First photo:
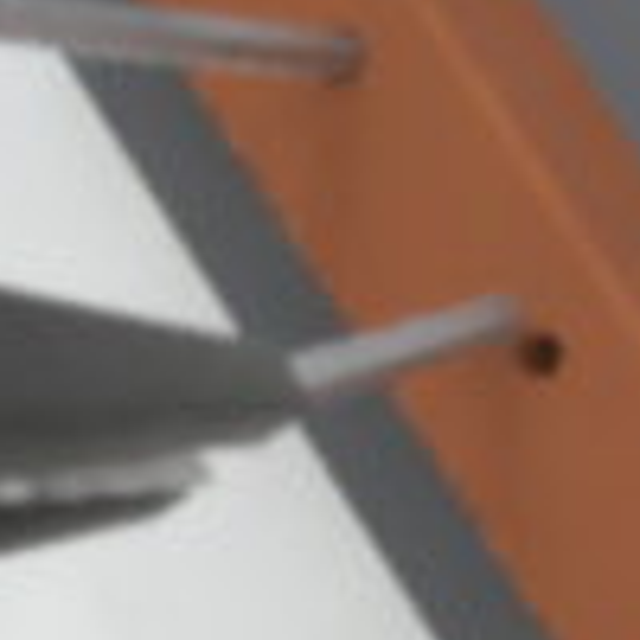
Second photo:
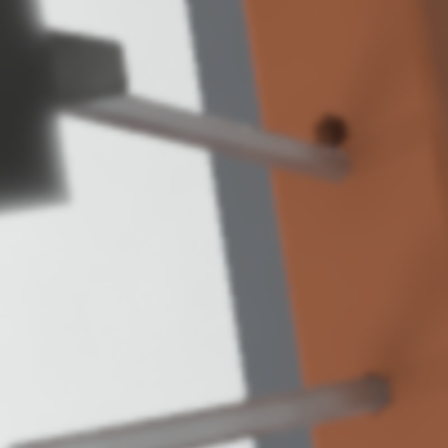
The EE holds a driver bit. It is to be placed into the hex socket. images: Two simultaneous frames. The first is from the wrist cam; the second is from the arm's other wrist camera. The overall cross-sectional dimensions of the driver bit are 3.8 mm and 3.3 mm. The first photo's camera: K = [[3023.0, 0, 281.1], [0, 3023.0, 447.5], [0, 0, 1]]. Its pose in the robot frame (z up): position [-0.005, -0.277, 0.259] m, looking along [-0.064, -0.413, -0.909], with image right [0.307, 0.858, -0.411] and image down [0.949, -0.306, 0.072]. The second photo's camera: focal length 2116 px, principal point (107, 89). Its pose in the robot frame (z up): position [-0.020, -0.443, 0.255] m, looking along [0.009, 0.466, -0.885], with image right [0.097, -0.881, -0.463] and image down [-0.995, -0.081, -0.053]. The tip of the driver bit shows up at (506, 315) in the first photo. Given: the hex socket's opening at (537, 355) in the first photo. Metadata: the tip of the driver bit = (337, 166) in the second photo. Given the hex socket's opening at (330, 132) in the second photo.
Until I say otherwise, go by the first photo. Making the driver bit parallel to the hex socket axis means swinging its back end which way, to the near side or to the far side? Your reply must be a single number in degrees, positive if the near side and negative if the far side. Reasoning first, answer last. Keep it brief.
If it were straight, the driver bit would be seen about 20° from end-on
It's seen about 18° from end-on
Its back end leans 20 - 18 = 2° to the near side, so its tip points to the far side
Final answer: -2
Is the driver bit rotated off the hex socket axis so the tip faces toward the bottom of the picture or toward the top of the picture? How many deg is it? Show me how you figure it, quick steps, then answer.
Tip at (506, 315)
30 mm back along its center line: (378, 357)
If it were straight, that would be at (359, 329)
The difference has a component of 29.5 px toward the bottom of the picture
At about 14.31 px/mm, that's 29.5 / 14.31 = 2.1 mm
Its back end leans asin(2.1 / 30) = 4° that way, so its tip points toward the top of the picture
Final answer: up, 4°
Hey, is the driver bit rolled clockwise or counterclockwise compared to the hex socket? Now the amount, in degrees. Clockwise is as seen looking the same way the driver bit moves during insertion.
Can't tell exactly from this view: somewhere between 27° clockwise and 6° counterclockwise. A closer look or another angle would help.
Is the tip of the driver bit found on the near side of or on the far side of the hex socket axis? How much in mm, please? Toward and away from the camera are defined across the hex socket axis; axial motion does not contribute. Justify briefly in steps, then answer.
The first photo: tip at (506, 315), hex socket at (537, 355)
The second photo: tip at (337, 166), hex socket at (330, 132)
Let g be the gap along the axis, d the offset away from the first photo's camera, and s the offset downward in the first photo
s ≈ -3.4 mm
In the first photo it looks 2.0 mm out along the axis: 0.34 g + 0.94 d + 0.02 s = 2.0
In the second photo it looks -1.1 mm out along the axis: 0.37 g - 0.91 d - 0.2 s = -1.1
Solving: g = 0.3 mm, d = 2.1 mm
Final answer: far side, 2.1 mm
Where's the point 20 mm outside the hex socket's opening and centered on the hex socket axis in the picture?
(445, 367)
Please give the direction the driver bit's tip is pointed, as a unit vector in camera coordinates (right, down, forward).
[0.37, -0.14, 0.92]
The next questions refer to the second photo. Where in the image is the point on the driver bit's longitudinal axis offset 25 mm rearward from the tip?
(243, 142)
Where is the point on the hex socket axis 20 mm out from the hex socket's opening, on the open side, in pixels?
(259, 125)
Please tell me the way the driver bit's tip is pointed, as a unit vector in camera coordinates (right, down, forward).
[0.48, 0.13, 0.87]
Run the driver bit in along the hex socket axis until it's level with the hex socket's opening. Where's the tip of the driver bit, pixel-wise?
(338, 166)
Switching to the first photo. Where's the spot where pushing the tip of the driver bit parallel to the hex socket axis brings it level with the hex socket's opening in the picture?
(507, 315)
